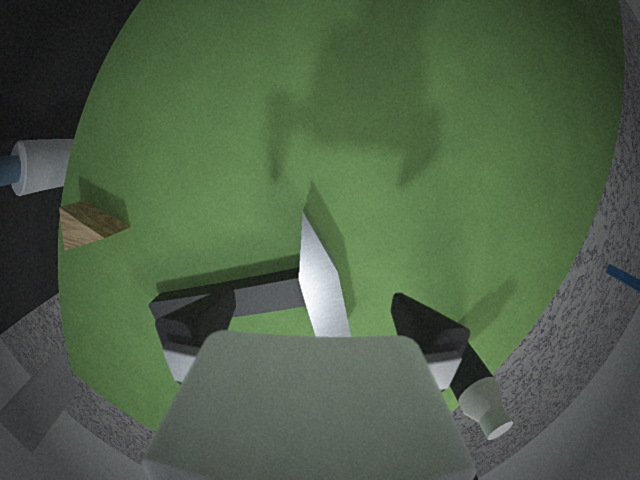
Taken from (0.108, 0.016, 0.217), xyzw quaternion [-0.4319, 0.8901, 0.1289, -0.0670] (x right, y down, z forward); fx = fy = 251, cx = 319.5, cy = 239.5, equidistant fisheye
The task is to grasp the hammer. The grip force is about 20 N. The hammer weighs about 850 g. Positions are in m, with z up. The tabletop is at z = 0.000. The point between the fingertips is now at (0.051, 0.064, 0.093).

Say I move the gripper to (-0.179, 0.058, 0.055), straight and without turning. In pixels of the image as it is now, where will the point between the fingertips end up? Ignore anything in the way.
(440, 403)

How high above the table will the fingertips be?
0.055 m

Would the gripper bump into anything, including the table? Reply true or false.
true

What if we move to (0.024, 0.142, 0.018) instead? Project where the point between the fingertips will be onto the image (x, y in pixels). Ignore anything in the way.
(269, 322)

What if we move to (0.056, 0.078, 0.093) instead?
(289, 309)

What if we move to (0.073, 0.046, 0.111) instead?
(313, 270)

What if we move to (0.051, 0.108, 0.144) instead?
(239, 400)

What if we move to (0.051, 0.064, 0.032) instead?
(315, 263)

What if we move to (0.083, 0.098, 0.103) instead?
(228, 303)

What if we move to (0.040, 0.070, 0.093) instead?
(316, 321)

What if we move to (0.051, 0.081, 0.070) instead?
(294, 297)
